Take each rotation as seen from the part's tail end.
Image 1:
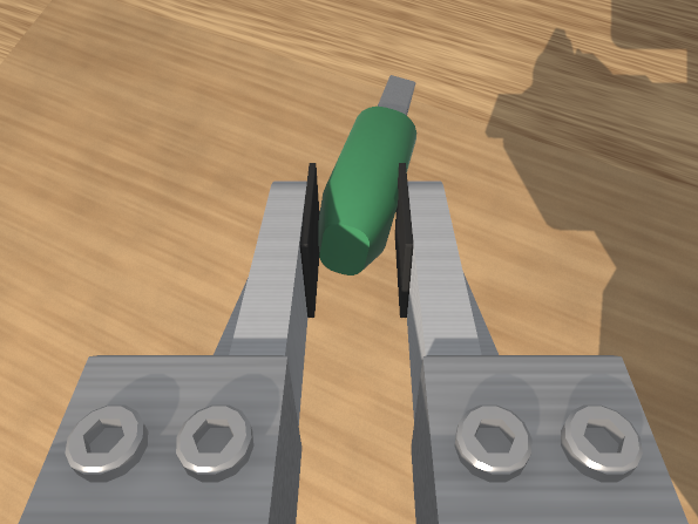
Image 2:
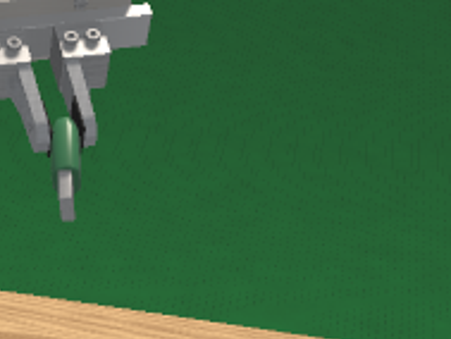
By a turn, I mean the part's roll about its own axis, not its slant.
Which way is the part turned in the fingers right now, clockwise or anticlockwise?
Clockwise
